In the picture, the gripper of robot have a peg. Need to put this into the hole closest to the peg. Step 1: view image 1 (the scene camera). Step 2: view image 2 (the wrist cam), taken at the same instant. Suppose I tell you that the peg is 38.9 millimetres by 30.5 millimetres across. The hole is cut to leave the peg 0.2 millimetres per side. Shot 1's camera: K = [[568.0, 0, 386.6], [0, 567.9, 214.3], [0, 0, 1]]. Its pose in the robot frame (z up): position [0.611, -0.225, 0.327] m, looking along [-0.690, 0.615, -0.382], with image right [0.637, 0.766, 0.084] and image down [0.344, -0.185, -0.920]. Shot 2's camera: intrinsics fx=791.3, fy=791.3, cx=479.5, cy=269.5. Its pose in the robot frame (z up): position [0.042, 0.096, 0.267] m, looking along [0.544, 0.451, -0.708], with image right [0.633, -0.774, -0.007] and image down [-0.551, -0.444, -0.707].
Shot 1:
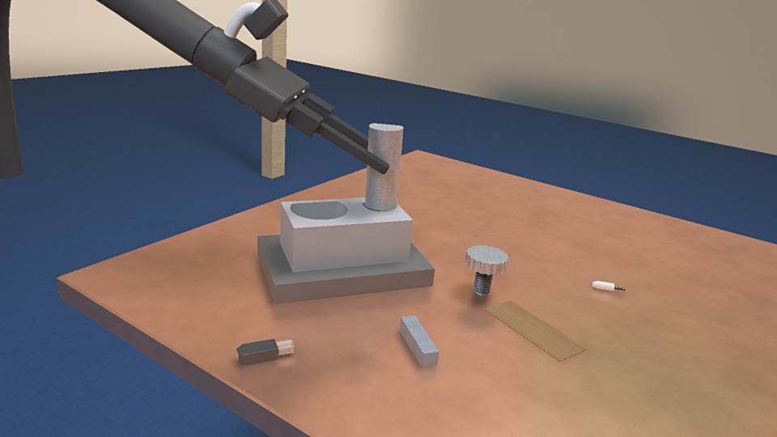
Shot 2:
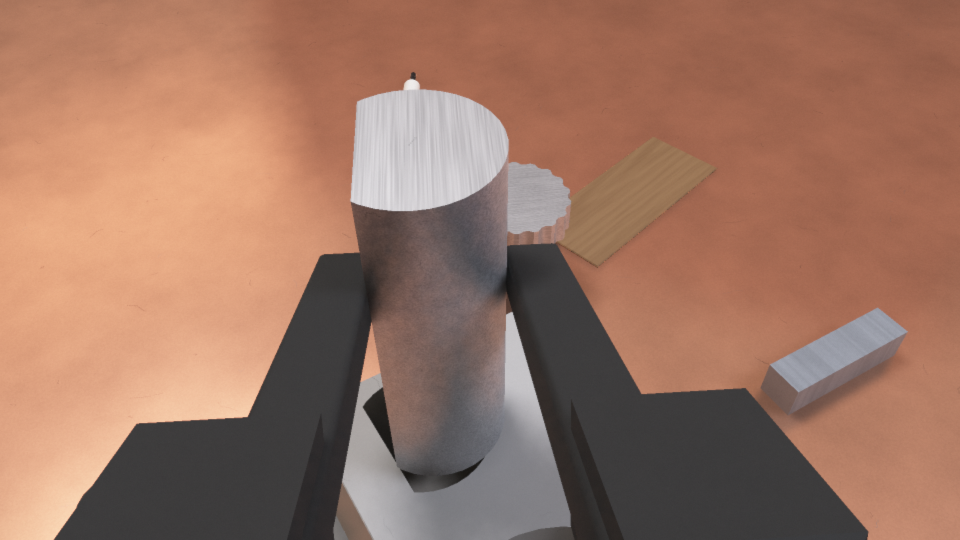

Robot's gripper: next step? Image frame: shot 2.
Twist the peg 27.1° anticlockwise, as seen from its tail end. Shift the peg 4.1 mm to the left and 3.1 mm toward the viewer. Then guide it straight in.
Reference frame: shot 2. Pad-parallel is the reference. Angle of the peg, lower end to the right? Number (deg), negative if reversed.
+0.9
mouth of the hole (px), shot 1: (378, 205)
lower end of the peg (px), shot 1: (381, 204)
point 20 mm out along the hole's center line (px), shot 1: (380, 189)
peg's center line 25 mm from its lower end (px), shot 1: (382, 184)
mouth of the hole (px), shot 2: (422, 429)
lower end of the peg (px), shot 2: (436, 414)
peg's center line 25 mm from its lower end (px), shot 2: (430, 360)
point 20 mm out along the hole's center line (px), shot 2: (418, 387)
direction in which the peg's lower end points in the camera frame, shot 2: [0.01, 0.69, 0.72]
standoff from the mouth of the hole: 2.4 mm
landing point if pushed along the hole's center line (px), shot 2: (436, 419)
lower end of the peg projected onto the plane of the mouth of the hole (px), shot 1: (381, 206)
